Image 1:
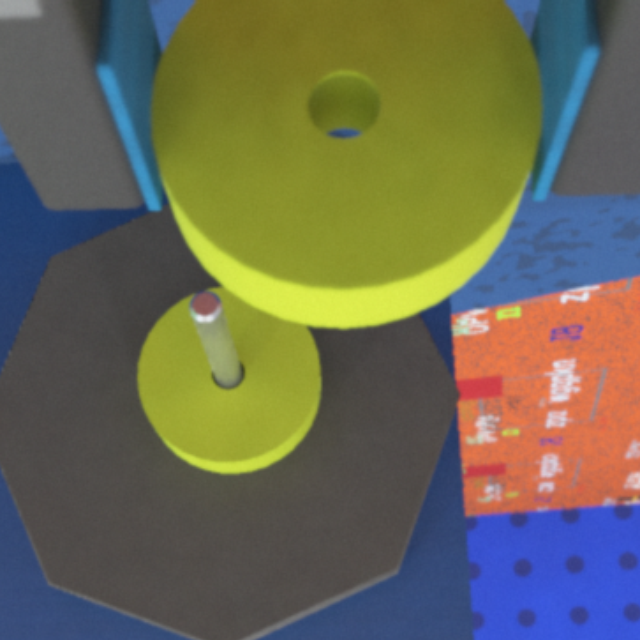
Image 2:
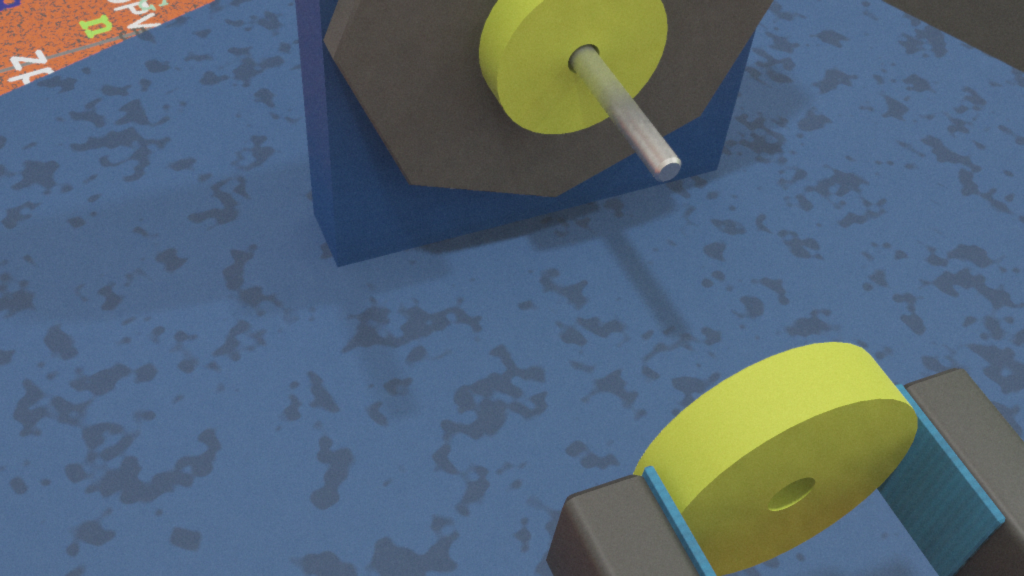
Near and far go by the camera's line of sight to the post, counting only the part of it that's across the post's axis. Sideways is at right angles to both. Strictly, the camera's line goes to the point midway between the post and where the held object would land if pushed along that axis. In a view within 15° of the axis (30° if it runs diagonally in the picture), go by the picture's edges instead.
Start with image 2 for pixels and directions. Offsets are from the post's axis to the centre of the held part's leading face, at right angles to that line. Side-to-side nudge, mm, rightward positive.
15 mm

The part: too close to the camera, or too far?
Too close

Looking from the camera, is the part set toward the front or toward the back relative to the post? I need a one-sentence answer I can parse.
It is set toward the front.

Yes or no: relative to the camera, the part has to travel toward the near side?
No
